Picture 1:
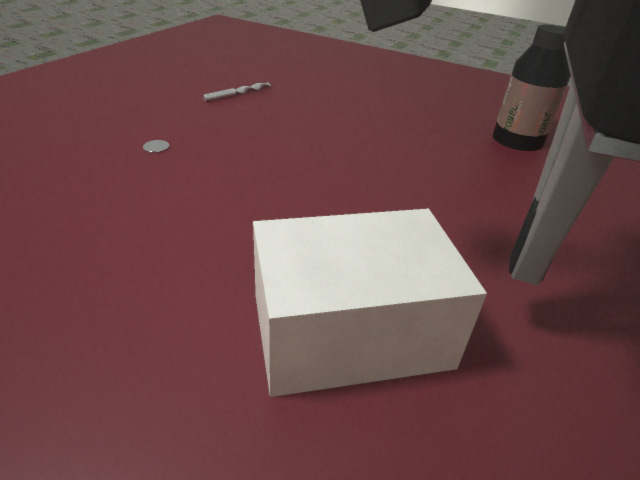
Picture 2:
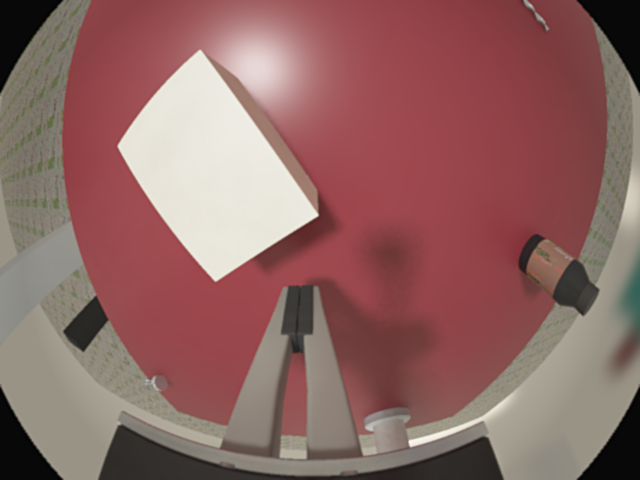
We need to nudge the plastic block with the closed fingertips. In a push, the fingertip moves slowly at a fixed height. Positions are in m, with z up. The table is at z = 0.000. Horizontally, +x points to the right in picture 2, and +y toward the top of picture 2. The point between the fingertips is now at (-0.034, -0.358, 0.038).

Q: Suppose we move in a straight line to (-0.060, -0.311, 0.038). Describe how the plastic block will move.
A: It slides along with almost no turn.

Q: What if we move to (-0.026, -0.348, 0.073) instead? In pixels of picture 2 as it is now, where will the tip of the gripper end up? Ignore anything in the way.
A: (313, 327)

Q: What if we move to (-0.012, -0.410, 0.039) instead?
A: (334, 348)

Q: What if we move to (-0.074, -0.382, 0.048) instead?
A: (240, 331)
